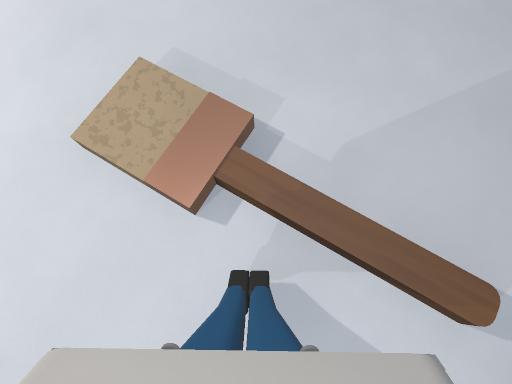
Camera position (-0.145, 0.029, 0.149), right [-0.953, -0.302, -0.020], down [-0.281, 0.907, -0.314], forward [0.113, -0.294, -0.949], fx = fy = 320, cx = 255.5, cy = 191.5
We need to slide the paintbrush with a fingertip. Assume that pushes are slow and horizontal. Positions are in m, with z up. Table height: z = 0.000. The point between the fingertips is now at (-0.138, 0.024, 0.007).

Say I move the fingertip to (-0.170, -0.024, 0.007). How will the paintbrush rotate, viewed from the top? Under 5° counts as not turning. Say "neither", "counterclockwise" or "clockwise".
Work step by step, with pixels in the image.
The push goes from (249, 280) to (349, 198).
In the image, it goes mostly right.
The center of mass is at (231, 168).
The push's line passes below the center of mass.
Pushing right, below the center of mass, turns it counterclockwise.
Answer: counterclockwise
